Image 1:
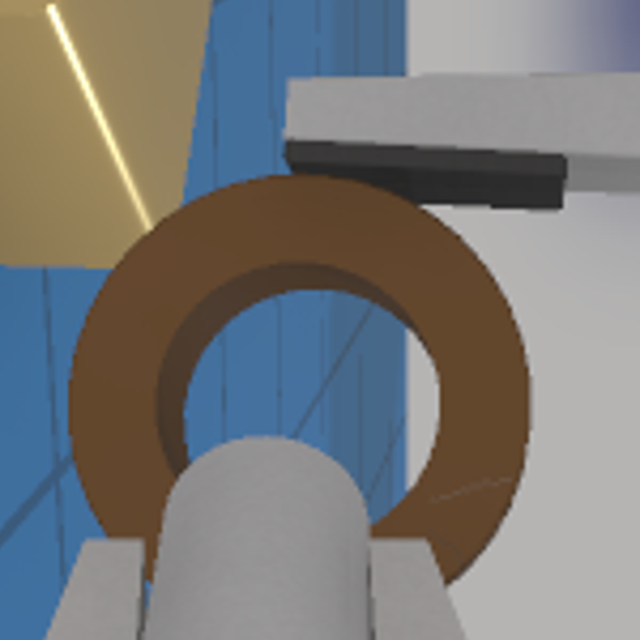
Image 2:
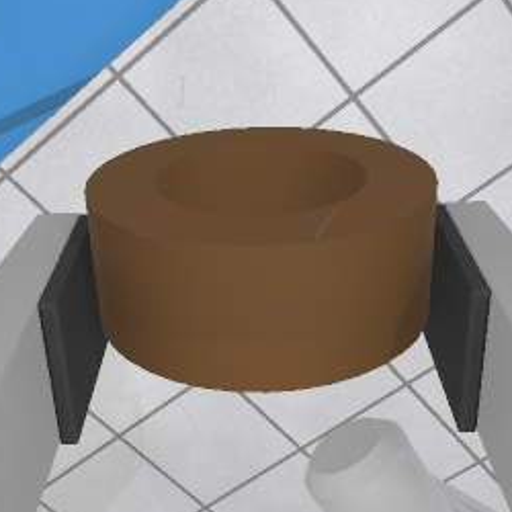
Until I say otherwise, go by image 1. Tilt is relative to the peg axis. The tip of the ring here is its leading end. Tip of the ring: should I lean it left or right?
Right.
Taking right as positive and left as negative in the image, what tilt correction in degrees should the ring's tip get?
6.3°
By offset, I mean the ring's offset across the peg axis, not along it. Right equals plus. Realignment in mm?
-2 mm
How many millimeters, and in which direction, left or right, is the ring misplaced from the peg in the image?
2 mm, right
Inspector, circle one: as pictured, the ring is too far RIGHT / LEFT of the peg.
Right
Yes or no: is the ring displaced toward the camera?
No
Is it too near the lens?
No
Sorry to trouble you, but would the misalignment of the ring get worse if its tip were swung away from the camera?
No
